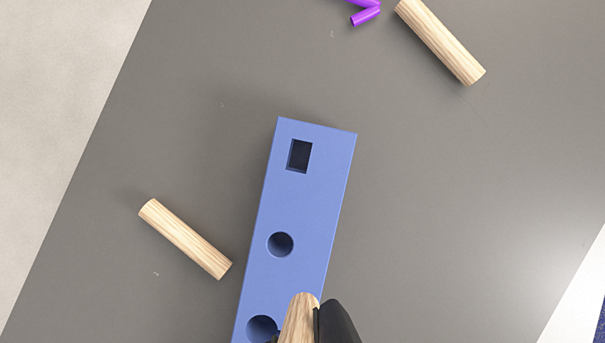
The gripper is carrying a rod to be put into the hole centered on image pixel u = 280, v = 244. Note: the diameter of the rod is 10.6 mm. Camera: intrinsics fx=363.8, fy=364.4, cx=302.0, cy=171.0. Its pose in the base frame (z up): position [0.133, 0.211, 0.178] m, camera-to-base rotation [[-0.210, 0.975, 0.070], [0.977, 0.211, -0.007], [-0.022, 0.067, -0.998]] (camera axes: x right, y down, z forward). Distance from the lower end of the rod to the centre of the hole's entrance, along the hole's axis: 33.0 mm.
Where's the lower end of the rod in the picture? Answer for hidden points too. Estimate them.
(304, 308)

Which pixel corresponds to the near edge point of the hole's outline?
(282, 232)

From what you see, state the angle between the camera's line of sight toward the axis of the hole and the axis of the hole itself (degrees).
16°

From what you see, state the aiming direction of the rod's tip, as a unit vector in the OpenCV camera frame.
[0.05, 0.09, 0.99]

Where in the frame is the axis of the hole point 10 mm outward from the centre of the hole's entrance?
(277, 251)

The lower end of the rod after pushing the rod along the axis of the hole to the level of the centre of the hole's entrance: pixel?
(305, 274)

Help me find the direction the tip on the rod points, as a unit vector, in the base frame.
[0.15, 0.06, -0.99]

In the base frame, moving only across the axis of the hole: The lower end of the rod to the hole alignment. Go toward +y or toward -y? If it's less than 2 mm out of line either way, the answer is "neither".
-y

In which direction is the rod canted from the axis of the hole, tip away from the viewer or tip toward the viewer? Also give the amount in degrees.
Away, 9°

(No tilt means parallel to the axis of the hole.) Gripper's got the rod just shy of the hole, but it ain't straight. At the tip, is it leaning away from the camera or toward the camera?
Away

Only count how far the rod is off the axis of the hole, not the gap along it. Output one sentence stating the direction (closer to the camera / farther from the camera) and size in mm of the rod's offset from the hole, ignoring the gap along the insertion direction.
The rod is 10.9 mm farther from the camera.

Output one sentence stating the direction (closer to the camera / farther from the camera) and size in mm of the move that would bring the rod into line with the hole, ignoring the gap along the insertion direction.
Move it 10.9 mm closer to the camera.

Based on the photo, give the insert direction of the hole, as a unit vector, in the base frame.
[0.00, 0.00, -1.00]

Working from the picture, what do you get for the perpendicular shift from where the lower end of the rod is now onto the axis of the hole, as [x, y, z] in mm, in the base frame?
[-10.1, -13.3, 0.0]

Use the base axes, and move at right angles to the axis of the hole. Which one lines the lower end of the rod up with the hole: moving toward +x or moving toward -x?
-x
